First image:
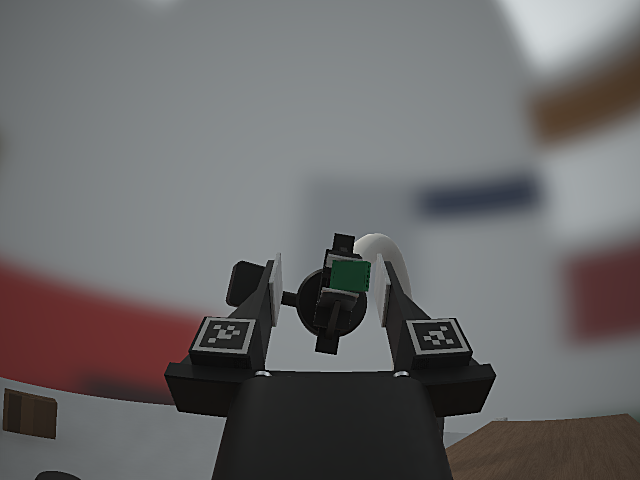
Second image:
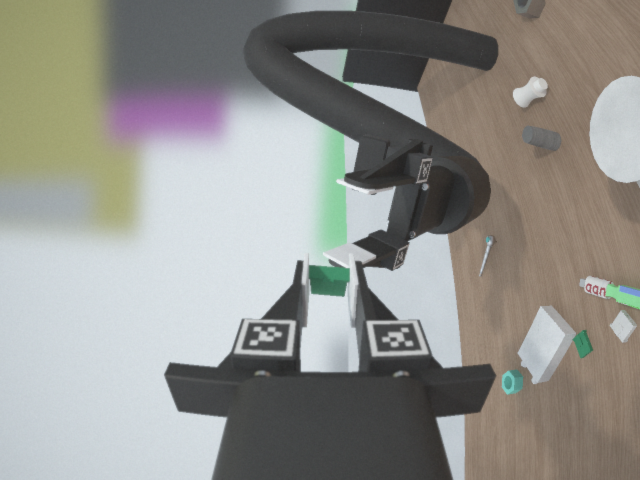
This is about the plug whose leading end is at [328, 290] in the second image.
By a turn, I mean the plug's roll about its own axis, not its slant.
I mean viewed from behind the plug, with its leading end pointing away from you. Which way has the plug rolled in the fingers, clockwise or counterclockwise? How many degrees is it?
5° clockwise
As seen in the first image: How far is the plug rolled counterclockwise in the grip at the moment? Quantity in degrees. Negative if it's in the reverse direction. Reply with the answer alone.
5
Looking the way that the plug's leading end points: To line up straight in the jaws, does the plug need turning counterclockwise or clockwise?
counterclockwise
